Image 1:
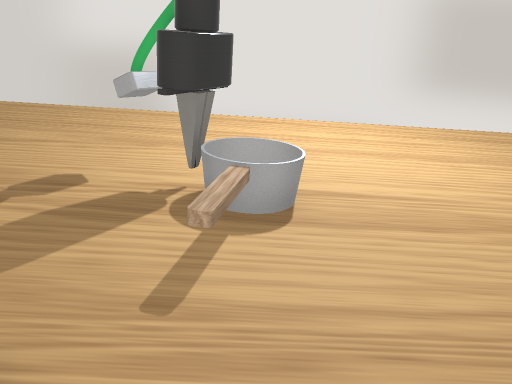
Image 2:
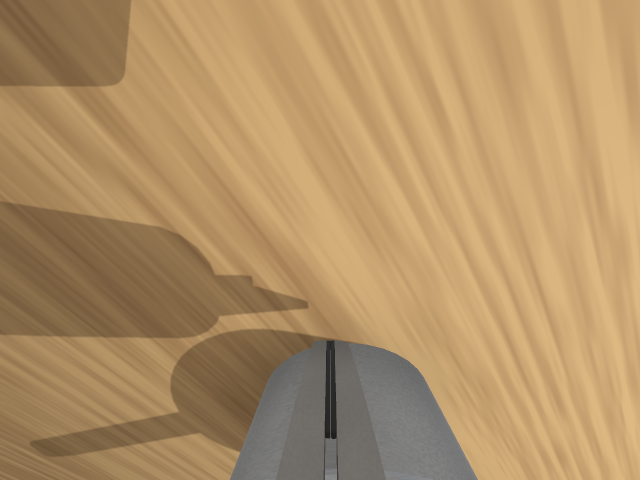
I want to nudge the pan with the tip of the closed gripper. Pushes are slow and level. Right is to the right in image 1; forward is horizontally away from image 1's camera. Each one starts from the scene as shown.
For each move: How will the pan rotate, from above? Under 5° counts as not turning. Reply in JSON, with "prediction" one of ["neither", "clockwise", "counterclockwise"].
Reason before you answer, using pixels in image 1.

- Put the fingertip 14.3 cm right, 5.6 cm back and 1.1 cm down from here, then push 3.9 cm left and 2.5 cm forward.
Center of mass: [249, 180]
Path: [312, 198] to [277, 189]
Looking along the push, its line passes 2.7 cm right of the center of mass.
Pushing on the right turns it counterclockwise.
Answer: {"prediction": "counterclockwise"}

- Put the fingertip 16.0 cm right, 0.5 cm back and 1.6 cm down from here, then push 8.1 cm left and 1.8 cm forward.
Center of mass: [249, 180]
Path: [321, 188] to [256, 180]
Looking along the push, its line passes 5.6 cm right of the center of mass.
Pushing on the right turns it counterclockwise.
Answer: {"prediction": "counterclockwise"}

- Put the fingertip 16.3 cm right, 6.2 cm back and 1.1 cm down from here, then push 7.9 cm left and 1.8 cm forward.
Center of mass: [249, 180]
Path: [331, 201] to [261, 192]
The line of the push goes through the center of mass.
That leaves almost no lever to turn it.
Answer: {"prediction": "neither"}

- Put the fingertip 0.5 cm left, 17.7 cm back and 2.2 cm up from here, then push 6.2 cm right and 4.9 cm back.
Center of mass: [249, 180]
Path: [164, 200] to [231, 226]
Looking along the push, its line passes 15.3 cm right of the center of mass.
Pushing on the right turns it counterclockwise.
Answer: {"prediction": "counterclockwise"}

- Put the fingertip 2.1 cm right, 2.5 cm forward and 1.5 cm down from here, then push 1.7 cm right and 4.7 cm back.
Center of mass: [249, 180]
Path: [211, 173] to [222, 186]
Looking along the push, its line passes 2.3 cm right of the center of mass.
Pushing on the right turns it counterclockwise.
Answer: {"prediction": "counterclockwise"}

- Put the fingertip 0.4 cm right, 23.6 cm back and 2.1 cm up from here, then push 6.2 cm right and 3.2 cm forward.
Center of mass: [249, 180]
Path: [162, 229] to [243, 218]
Looking along the push, its line passes 14.2 cm right of the center of mass.
Pushing on the right turns it counterclockwise.
Answer: {"prediction": "counterclockwise"}

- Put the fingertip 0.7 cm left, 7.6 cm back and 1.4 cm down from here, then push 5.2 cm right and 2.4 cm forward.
Center of mass: [249, 180]
Path: [179, 199] to [227, 194]
Looking along the push, its line passes 0.1 cm left of the center of mass.
That leaves almost no lever to turn it.
Answer: {"prediction": "neither"}

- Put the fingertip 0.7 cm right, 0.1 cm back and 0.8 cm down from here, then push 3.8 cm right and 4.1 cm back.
Center of mass: [249, 180]
Path: [199, 174] to [227, 186]
Looking along the push, its line passes 1.9 cm right of the center of mass.
Pushing on the right turns it counterclockwise.
Answer: {"prediction": "counterclockwise"}
